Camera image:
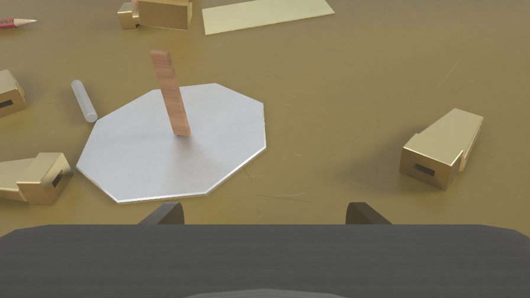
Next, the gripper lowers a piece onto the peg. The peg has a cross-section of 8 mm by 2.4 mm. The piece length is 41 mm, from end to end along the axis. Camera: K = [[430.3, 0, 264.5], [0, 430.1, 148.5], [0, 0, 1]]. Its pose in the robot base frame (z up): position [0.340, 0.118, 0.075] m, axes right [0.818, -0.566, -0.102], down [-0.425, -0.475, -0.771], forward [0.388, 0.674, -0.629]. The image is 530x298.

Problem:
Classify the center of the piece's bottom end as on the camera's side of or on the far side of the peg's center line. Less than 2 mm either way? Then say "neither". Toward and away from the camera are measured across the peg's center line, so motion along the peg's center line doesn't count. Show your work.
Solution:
Bottom at (166, 20), peg at (159, 50)
Gap along the axis ≈ 9.3 mm
Pushed straight on, it lands at (171, 41)
Its miss has a component of 6.5 px away from the camera
Scale that way ≈ 1.0 px/mm
Offset = 6.5 / 1.0 = 6.5 mm
Answer: far side
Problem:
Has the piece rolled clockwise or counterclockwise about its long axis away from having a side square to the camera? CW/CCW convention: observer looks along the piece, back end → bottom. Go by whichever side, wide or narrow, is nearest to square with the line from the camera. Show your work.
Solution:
Across its bottom, its midline runs from (142, 17) to (189, 22)
Square to the camera, that would run from (142, 19) to (190, 20)
So it's rolled about 12° clockwise
Answer: clockwise
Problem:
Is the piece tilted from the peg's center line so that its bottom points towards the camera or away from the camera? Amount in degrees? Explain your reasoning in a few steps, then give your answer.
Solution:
If it were straight, the piece would be seen about 69° from end-on
It's seen about 62° from end-on
Its back end leans 69 - 62 = 7° towards the camera, so its bottom points away from the camera
Answer: away, 7 deg
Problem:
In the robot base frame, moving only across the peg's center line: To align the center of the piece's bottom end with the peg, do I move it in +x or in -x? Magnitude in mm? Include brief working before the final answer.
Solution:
Move right ≈ -6.0 mm, along [0.95, -0.31, 0.00]
Move away from the camera ≈ -6.5 mm, along [0.31, 0.95, 0.00]
x: -6.0 × 0.95 + -6.5 × 0.31 = -7.7 mm
Answer: -x, 7.7 mm
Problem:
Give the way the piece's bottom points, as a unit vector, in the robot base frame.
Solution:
[-0.13, 0.19, -0.97]
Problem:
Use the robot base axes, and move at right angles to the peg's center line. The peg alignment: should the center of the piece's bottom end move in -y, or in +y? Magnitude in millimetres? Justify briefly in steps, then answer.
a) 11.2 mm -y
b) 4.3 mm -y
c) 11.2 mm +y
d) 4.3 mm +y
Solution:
Move right ≈ -6.0 mm, along [0.95, -0.31, 0.00]
Move away from the camera ≈ -6.5 mm, along [0.31, 0.95, 0.00]
y: -6.0 × -0.31 + -6.5 × 0.95 = -4.3 mm
Answer: b
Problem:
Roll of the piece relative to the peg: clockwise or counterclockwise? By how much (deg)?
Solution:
counterclockwise, 19 deg
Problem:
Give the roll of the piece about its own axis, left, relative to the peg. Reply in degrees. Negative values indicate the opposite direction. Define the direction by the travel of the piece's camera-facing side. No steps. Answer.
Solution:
-19
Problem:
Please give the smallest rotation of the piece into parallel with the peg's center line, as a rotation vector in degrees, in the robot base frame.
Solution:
[-11, -7, 0]
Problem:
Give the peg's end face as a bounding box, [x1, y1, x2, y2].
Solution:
[151, 49, 167, 52]
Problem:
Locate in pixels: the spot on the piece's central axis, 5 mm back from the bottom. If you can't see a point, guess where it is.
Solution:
(165, 8)
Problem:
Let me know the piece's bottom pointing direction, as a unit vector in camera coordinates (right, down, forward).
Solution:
[-0.11, 0.72, 0.69]
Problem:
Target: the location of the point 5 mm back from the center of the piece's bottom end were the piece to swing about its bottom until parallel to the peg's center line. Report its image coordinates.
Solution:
(163, 8)
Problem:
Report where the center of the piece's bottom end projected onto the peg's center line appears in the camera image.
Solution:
(153, 29)
